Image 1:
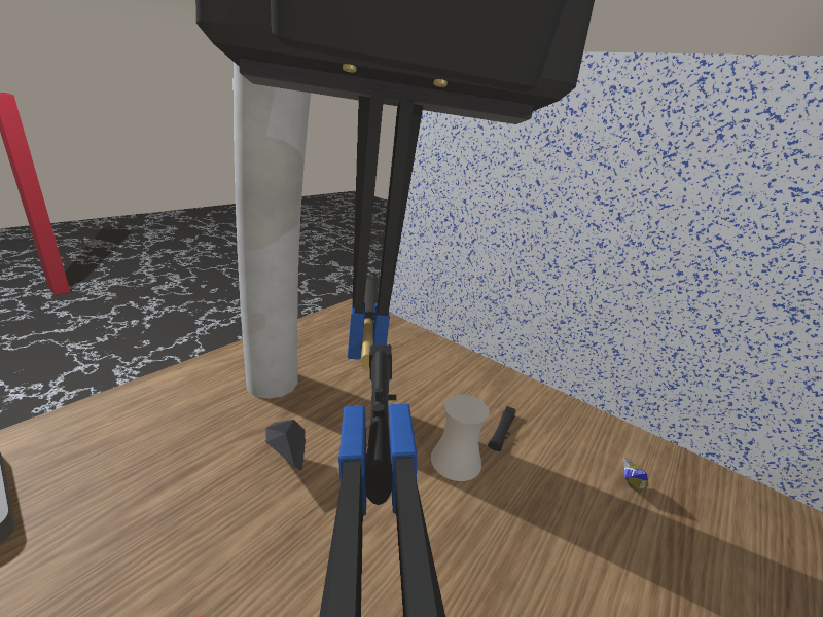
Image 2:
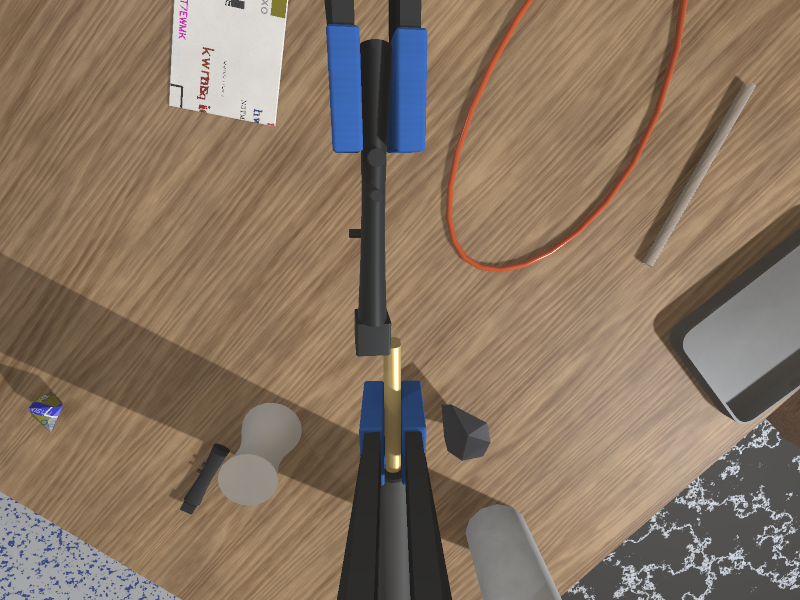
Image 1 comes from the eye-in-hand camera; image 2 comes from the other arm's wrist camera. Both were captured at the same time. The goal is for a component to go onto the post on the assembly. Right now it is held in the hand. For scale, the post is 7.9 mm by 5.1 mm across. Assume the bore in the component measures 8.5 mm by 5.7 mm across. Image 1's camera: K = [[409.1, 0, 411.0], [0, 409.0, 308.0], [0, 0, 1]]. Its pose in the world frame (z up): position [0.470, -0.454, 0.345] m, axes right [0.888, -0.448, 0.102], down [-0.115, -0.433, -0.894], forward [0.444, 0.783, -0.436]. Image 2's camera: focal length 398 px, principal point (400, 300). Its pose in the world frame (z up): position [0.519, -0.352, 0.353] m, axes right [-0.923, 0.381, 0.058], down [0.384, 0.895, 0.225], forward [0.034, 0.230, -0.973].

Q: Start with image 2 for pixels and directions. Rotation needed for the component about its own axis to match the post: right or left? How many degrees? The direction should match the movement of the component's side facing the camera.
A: 7° left

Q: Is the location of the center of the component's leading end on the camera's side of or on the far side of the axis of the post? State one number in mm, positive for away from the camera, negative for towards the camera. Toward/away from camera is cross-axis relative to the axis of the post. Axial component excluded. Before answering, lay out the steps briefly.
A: Image 2: leading end at (371, 346), post at (391, 342)
Image 1: leading end at (380, 357), post at (367, 362)
Let g be the gap along the axis, d the offset away from image 2's camera, and s the offset to the right in image 2
s ≈ -5.7 mm
In image 2 it looks -1.1 mm out along the axis: 0.9 g + 0.43 d + 0.01 s = -1.1
In image 1 it looks -2.3 mm out along the axis: 0.46 g + 0.89 d - 0.04 s = -2.3
Solving: g = 0.3 mm, d = -3.0 mm
So: -3.0

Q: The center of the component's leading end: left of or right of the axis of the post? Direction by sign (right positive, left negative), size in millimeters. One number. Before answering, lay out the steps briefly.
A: Leading end at (371, 346), post at (391, 342)
Gap along the axis ≈ 0.4 mm
Pushed straight on, it lands at (371, 347)
Its miss has a component of 20.1 px left
Scale that way ≈ 3.51 px/mm
Offset = 20.1 / 3.51 = 5.7 mm
So: -5.7

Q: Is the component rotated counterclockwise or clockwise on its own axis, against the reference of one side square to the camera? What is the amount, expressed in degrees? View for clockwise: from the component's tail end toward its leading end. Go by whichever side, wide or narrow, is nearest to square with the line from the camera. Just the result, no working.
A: 5° counterclockwise

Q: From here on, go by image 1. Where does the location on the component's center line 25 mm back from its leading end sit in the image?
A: (380, 387)

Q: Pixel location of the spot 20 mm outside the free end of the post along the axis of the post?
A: (366, 386)

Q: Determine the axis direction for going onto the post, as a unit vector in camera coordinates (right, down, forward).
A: [-0.09, -0.34, 0.93]

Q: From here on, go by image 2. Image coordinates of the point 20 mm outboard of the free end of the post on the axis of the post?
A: (391, 275)

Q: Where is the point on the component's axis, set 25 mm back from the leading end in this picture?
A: (372, 259)

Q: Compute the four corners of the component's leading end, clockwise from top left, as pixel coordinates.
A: (354, 338), (385, 337), (390, 355), (356, 356)

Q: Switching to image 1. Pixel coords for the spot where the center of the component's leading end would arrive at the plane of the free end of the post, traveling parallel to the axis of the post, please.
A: (380, 356)

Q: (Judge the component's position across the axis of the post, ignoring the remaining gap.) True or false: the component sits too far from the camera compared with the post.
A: False

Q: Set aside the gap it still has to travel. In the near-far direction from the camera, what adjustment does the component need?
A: Move it farther from the camera.
